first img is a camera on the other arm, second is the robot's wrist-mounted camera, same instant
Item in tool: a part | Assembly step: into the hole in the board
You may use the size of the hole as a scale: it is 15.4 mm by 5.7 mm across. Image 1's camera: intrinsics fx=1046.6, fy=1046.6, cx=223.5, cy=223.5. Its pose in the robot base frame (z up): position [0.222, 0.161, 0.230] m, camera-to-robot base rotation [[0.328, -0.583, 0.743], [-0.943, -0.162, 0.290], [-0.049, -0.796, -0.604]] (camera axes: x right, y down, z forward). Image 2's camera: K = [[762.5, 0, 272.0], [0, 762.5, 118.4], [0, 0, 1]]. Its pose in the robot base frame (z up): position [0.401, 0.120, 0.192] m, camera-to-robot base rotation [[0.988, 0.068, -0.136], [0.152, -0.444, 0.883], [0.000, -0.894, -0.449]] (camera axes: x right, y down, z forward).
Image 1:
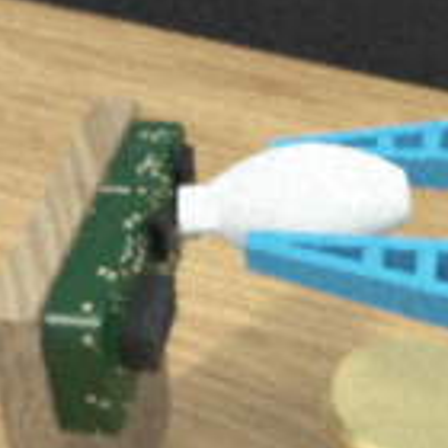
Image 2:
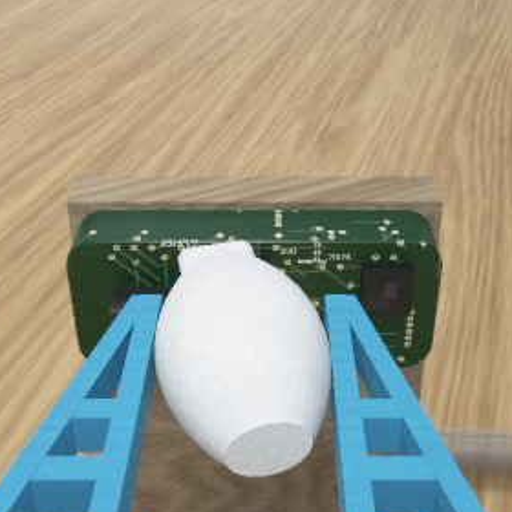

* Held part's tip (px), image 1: [180, 211]
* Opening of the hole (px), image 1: [167, 323]
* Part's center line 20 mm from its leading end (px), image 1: [281, 204]
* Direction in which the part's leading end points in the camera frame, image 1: [-1.00, 0.07, 0.00]
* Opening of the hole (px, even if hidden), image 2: [159, 329]
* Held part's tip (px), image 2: [215, 252]
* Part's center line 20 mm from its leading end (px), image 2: [235, 326]
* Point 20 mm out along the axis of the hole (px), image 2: [144, 411]
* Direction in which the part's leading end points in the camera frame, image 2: [-0.23, -0.43, 0.87]
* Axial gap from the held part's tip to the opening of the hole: 1.6 mm
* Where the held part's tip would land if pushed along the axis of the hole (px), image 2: [215, 247]
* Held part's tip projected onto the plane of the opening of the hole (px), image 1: [172, 210]
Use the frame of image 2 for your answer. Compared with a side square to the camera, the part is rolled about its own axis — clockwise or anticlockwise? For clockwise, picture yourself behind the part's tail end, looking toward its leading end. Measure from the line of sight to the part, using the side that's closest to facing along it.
Clockwise
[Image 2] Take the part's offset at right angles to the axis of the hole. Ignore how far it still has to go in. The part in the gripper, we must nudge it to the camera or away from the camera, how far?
Away from the camera, 21.2 mm.
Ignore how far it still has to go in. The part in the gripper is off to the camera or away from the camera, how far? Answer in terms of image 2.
To the camera, 21.2 mm.
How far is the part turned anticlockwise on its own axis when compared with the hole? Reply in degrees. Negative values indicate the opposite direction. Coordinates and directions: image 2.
0
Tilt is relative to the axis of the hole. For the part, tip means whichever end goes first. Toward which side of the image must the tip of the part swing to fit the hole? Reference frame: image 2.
Right
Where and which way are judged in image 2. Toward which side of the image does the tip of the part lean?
Left
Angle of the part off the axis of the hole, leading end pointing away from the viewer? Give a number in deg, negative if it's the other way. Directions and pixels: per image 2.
3
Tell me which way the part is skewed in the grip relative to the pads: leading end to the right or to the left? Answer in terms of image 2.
Left
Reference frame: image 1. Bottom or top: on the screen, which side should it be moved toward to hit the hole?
bottom
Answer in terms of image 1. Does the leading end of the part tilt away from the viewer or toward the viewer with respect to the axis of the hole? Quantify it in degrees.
10 deg toward
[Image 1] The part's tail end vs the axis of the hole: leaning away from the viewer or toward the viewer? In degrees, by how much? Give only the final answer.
10 deg away
